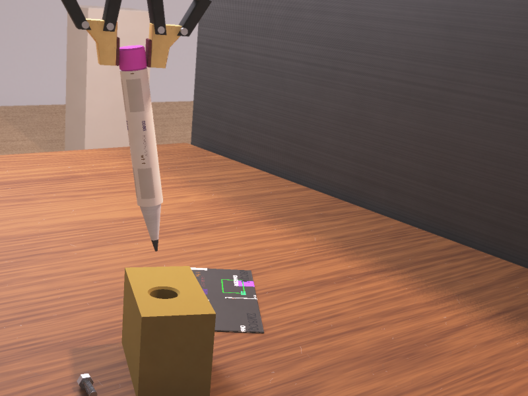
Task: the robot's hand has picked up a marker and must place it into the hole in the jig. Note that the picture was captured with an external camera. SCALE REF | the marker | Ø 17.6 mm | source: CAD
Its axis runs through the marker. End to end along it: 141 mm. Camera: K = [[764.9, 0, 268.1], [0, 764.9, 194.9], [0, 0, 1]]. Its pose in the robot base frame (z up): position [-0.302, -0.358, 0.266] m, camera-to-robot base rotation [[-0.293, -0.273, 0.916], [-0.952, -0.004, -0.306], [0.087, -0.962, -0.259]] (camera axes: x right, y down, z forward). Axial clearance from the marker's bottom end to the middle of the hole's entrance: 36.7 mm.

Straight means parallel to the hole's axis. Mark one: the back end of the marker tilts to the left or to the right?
left

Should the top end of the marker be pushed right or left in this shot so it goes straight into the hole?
Right.

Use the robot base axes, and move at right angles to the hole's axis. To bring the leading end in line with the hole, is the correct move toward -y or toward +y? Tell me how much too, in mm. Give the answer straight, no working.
-y, 9.4 mm

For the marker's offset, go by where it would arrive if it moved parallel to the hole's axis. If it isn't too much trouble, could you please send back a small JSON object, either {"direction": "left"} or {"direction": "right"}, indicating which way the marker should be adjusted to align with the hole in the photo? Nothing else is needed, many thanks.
{"direction": "right"}

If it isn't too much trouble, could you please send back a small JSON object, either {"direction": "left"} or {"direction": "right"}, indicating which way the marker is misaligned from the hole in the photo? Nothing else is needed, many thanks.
{"direction": "left"}

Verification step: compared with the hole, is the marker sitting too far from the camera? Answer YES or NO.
NO

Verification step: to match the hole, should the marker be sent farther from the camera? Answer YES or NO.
YES

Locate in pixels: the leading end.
[156, 250]

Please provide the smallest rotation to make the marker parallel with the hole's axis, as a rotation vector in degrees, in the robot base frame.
[10, 0, 0]

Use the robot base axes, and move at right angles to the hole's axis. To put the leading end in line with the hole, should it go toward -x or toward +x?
+x

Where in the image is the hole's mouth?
[164, 292]

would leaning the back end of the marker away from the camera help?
yes

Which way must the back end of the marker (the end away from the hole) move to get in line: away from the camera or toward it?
Away from the camera

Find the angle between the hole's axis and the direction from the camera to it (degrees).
67°

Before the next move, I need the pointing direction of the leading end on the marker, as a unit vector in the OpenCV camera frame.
[0.07, 0.95, 0.31]

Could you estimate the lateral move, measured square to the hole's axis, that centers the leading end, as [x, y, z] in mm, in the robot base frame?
[12.2, -9.4, 0.0]

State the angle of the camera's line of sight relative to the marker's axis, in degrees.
69°

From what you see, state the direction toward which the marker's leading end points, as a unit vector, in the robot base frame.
[0.01, -0.17, -0.99]

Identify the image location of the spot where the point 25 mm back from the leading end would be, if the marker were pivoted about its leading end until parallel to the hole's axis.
[158, 216]

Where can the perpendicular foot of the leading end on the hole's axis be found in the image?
[166, 244]
